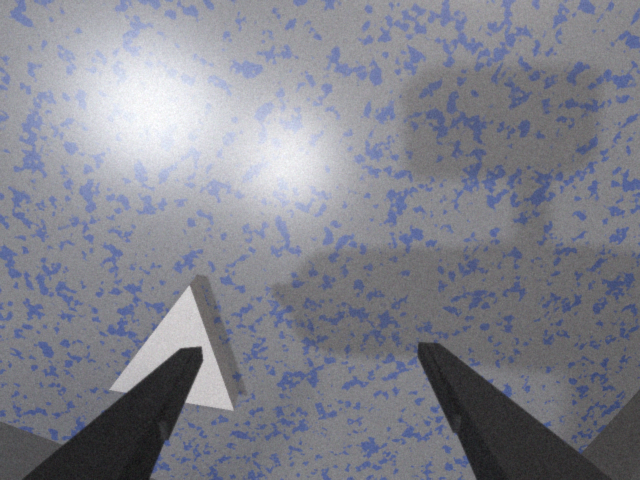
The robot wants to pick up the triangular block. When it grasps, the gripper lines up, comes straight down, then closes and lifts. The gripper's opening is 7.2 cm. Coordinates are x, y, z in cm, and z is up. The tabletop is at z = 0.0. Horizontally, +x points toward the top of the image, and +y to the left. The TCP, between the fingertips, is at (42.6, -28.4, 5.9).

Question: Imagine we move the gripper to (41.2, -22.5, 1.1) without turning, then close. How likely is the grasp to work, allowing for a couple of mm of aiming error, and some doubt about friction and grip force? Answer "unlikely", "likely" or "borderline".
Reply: borderline
